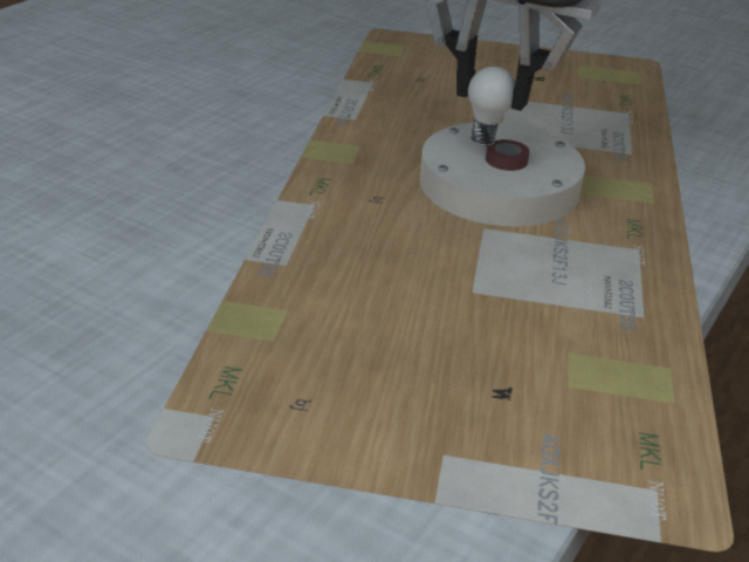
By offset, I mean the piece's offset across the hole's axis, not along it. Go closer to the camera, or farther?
Closer.
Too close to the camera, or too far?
Too far.
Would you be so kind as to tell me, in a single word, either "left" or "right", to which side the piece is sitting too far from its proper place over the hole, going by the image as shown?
left
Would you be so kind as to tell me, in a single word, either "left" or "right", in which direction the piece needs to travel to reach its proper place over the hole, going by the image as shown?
right
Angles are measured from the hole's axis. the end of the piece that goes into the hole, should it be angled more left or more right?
right
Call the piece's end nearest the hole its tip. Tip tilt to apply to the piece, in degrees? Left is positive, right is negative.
-4°
